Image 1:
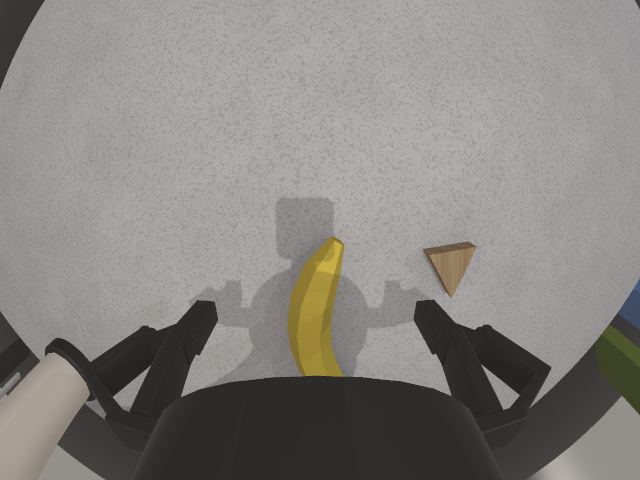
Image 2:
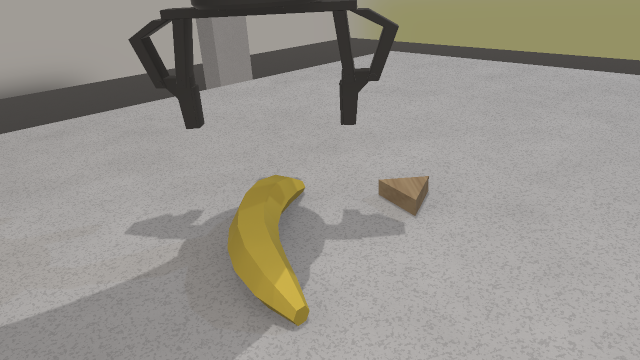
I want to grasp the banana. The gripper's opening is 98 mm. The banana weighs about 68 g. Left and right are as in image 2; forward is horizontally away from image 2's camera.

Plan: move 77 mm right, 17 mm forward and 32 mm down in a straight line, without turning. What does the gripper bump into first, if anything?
Nothing
